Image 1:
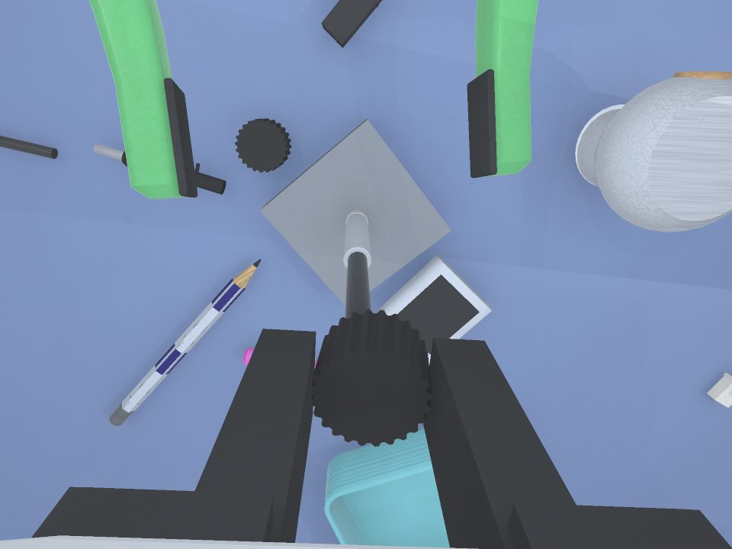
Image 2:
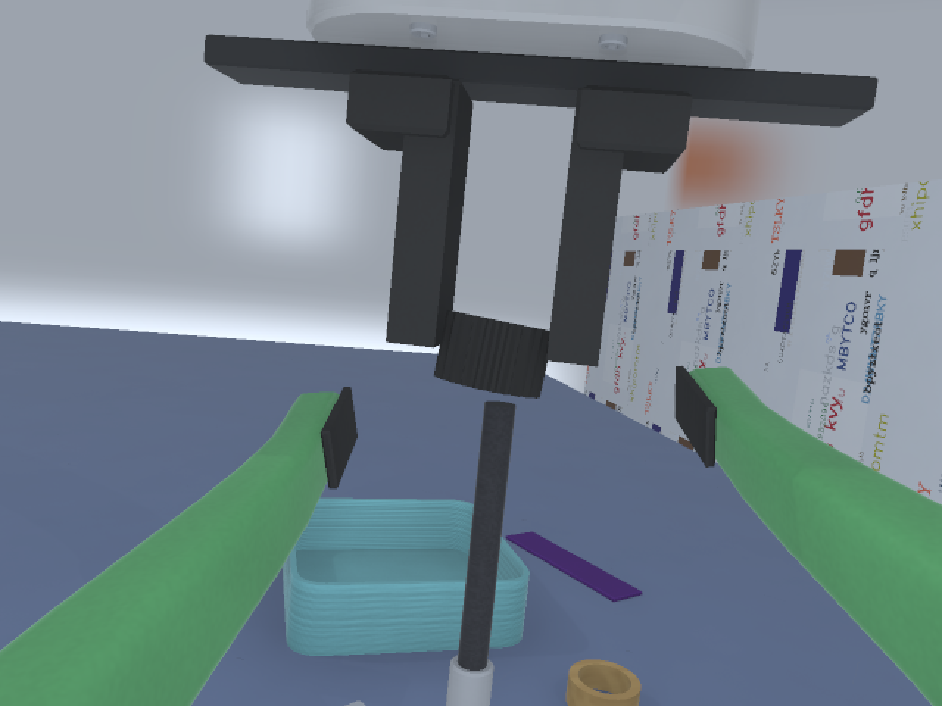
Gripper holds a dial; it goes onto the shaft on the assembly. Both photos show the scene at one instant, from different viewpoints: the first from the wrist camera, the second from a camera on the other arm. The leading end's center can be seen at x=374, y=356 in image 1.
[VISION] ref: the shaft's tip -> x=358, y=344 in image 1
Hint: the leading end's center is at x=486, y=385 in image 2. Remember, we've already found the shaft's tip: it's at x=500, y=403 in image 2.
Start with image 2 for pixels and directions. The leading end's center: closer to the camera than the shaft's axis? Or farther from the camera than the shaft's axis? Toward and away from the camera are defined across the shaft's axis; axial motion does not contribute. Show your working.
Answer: Image 2: leading end at x=486, y=385, shaft at x=500, y=403
Image 1: leading end at x=374, y=356, shaft at x=358, y=344
Let g be the gap along the axis, d the offset away from image 2's camera, and s the offset to the right in image 2
s ≈ -3.3 mm
In image 2 it looks 3.6 mm out along the axis: 0.98 g + 0.18 d = 3.6
In image 1 it looks 2.6 mm out along the axis: 0.49 g + 0.87 d + 0.01 s = 2.6
Solving: g = 3.5 mm, d = 1.1 mm
Answer: Farther
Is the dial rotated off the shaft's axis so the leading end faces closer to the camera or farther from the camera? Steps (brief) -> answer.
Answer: If it were straight, the dial would be seen about 81° from end-on
It's seen about 85° from end-on
Its tail end leans 85 - 81 = 4° farther from the camera, so its leading end points closer to the camera
Answer: Closer
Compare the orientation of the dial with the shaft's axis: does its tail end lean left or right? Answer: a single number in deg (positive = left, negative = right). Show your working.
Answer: Leading end at x=486, y=385
10 mm back along its center line: x=496, y=340
If it were straight, that would be at x=491, y=340
The difference has a component of 4.5 px right
At about 4.64 px/mm, that's 4.5 / 4.64 = 1.0 mm
Its tail end leans asin(1.0 / 10) = 6° that way, so its leading end points left
Answer: -6
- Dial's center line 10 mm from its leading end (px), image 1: x=371, y=385
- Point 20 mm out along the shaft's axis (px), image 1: x=359, y=398
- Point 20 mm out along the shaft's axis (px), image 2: x=510, y=311
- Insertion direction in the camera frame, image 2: [-0.10, 0.99, 0.11]
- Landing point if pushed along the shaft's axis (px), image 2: x=485, y=401
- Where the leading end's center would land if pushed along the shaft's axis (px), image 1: x=373, y=348
